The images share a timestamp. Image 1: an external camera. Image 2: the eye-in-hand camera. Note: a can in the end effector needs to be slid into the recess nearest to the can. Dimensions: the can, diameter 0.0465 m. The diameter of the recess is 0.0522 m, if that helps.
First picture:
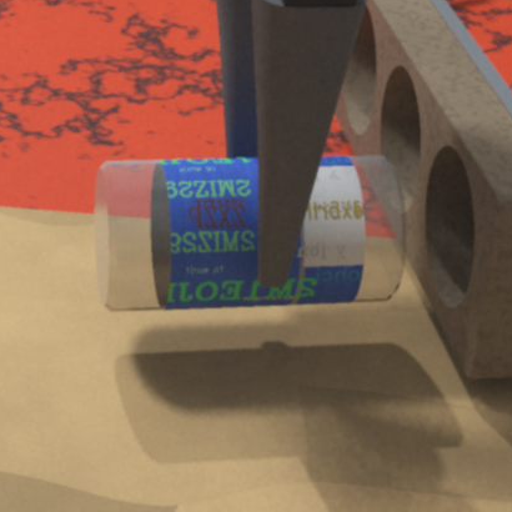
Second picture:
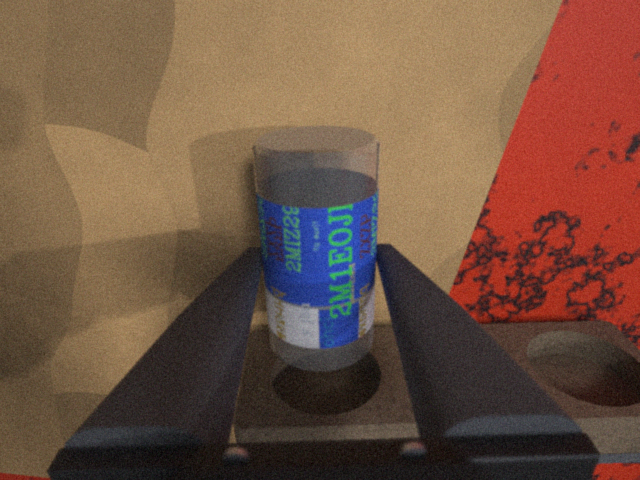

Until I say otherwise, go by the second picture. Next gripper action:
It's lined up and straight, so slide it straight in.
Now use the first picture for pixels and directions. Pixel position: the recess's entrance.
(448, 226)
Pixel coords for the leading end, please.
(388, 228)
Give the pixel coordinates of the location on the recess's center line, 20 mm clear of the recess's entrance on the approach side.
(388, 228)
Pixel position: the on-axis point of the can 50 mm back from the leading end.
(233, 232)
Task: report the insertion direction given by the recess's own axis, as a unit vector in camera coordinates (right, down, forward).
[0.98, -0.03, 0.20]
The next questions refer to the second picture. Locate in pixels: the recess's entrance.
(325, 372)
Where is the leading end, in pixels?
(321, 338)
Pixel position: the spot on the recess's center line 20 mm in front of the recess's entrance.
(325, 338)
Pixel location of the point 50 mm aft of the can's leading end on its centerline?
(318, 239)
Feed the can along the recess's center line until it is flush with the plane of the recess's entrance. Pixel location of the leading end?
(322, 373)
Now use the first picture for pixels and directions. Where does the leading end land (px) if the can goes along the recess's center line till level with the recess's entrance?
(450, 226)
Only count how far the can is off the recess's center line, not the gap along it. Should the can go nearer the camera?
No
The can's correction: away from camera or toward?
Away from the camera.
